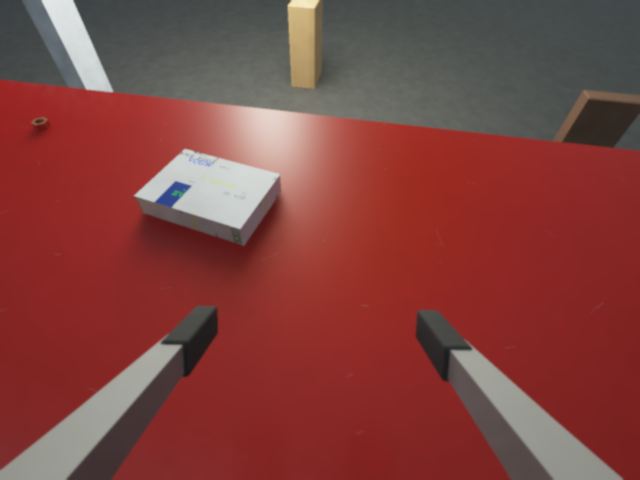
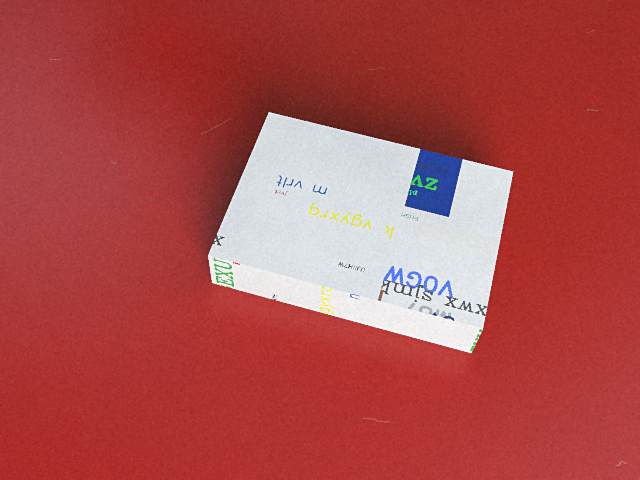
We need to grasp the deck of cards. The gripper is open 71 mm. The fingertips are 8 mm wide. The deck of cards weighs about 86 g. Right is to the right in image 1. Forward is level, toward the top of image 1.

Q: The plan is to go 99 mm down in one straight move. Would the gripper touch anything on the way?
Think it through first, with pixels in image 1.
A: Path of the gripper's tip: [317, 322] to [315, 404]
Height above the table: 86 mm to -14 mm
After 83 mm, a finger hits the table at [383, 405].
Answer: Yes
